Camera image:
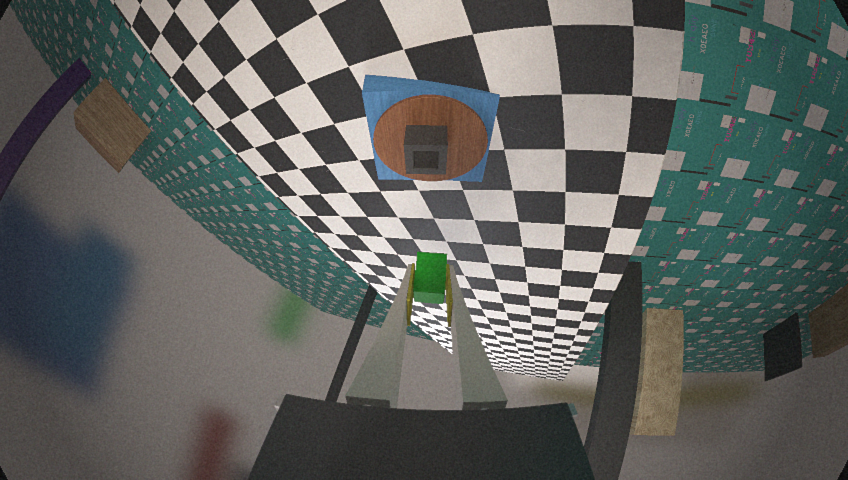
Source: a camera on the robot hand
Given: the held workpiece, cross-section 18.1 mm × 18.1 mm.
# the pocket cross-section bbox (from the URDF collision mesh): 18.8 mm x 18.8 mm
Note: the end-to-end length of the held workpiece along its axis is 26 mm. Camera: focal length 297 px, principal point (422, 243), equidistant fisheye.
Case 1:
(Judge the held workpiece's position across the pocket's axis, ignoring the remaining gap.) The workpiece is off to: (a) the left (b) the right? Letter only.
b
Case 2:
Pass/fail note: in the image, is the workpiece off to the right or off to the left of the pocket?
Off to the right
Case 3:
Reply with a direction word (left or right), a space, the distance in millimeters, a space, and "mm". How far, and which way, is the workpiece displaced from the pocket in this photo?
right 6 mm
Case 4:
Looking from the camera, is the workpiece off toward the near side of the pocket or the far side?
Far side
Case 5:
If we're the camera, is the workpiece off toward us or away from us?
away from us
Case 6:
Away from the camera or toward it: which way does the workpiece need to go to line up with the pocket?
toward
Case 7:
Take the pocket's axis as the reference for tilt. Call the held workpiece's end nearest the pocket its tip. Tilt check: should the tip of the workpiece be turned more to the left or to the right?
left
